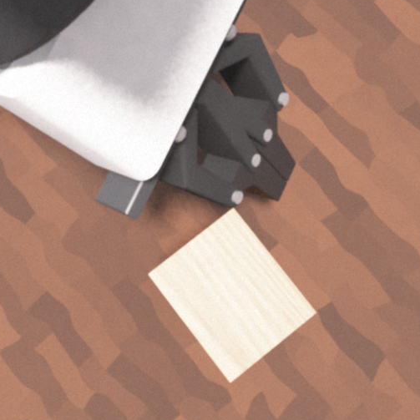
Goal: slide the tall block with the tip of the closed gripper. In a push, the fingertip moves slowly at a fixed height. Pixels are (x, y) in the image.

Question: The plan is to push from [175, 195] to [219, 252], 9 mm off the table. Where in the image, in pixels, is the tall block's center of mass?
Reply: [216, 284]

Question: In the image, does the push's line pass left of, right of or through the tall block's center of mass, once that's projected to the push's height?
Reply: Right of it

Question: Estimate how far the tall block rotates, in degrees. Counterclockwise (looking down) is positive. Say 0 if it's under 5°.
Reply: -22
